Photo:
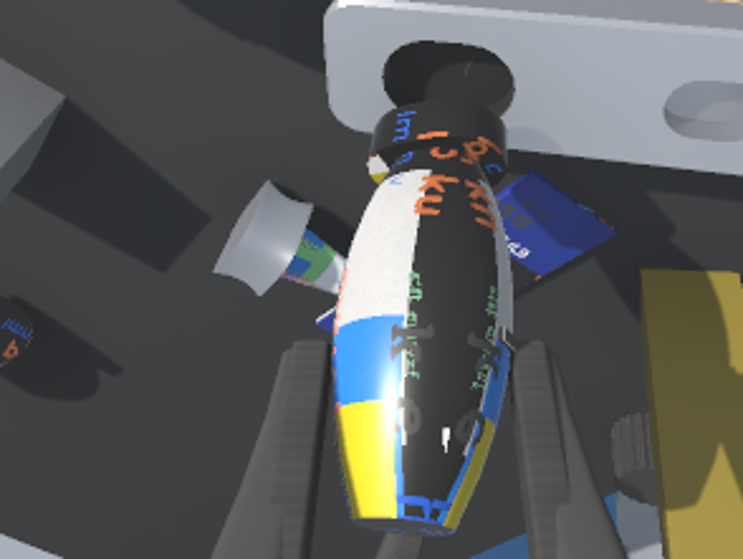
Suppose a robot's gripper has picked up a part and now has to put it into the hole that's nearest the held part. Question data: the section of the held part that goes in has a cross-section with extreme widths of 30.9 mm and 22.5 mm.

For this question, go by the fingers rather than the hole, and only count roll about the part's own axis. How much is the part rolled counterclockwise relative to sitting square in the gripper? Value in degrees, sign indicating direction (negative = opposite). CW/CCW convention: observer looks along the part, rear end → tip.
25
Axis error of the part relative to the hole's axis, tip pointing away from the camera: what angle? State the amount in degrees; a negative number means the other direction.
-15
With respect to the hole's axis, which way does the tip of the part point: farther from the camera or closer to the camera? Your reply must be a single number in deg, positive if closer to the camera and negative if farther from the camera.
15
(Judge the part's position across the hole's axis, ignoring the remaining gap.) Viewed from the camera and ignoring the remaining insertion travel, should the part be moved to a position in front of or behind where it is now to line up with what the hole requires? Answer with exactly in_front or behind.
in_front
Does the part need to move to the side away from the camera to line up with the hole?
No
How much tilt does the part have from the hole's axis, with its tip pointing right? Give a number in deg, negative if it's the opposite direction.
-7
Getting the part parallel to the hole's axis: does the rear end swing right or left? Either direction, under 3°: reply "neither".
Left
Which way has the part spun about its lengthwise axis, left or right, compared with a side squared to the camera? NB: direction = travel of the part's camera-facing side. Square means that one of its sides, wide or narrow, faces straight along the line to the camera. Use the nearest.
Left
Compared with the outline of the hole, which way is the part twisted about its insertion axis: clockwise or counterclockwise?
It's twisted counterclockwise.
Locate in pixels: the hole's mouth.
(447, 84)
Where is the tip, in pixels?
(439, 129)
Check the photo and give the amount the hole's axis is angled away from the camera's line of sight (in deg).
36
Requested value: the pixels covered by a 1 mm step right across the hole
4.3
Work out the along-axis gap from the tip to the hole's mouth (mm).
8.7
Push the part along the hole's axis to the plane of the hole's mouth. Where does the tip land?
(445, 107)
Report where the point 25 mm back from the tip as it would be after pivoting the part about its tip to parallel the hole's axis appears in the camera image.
(421, 208)
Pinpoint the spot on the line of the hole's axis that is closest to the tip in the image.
(442, 106)
